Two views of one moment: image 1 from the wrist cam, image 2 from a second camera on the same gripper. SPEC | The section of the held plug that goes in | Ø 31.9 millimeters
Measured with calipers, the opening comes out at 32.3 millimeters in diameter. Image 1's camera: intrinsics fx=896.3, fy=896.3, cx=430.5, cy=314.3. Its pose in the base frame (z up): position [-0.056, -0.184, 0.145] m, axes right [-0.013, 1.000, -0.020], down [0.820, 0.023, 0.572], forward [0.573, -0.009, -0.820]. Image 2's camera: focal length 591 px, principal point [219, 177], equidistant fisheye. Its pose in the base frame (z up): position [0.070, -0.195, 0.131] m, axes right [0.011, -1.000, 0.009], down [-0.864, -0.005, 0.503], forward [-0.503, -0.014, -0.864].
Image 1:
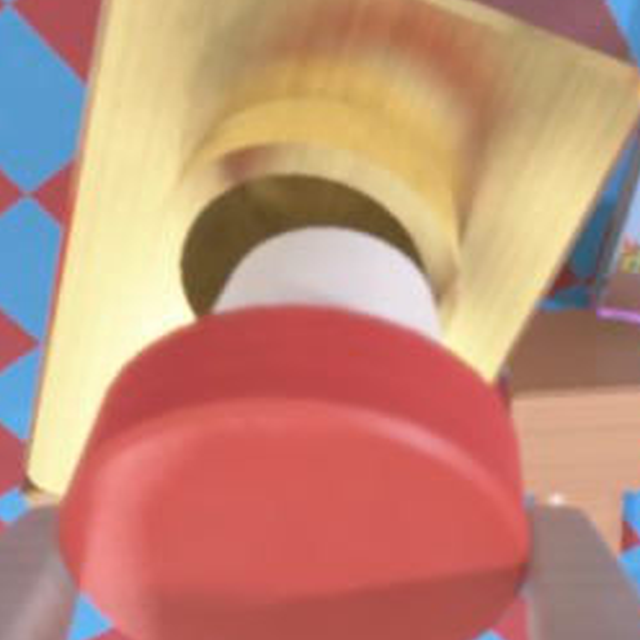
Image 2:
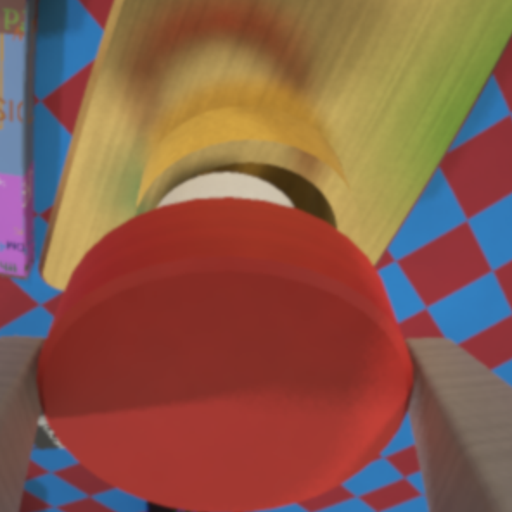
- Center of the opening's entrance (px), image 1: [303, 286]
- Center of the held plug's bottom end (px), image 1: [330, 314]
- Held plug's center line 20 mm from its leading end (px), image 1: [315, 428]
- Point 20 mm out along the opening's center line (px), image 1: [278, 383]
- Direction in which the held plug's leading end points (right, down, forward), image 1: [0.00, -0.64, 0.77]
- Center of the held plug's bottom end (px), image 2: [225, 243]
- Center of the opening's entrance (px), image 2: [247, 242]
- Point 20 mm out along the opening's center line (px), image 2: [253, 321]
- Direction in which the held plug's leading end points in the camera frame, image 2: [0.01, -0.43, 0.90]
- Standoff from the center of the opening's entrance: 3 mm
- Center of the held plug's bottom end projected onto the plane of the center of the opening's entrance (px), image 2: [225, 232]
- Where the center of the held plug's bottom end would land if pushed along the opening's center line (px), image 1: [333, 300]

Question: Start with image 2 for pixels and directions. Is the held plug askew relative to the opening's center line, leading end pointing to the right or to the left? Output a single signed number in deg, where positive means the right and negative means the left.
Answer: 1

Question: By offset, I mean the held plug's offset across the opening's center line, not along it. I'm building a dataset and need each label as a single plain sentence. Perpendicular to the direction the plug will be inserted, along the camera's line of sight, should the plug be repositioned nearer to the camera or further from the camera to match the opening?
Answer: It should be repositioned further from the camera.

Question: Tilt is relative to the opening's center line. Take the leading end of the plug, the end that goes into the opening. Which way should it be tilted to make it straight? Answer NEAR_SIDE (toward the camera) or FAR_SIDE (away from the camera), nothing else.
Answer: NEAR_SIDE

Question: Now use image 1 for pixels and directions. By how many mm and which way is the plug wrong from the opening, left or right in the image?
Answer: 4 mm right

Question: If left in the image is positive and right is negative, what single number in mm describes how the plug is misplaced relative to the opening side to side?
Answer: -4 mm

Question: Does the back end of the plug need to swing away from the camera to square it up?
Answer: No

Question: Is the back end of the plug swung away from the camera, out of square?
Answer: Yes
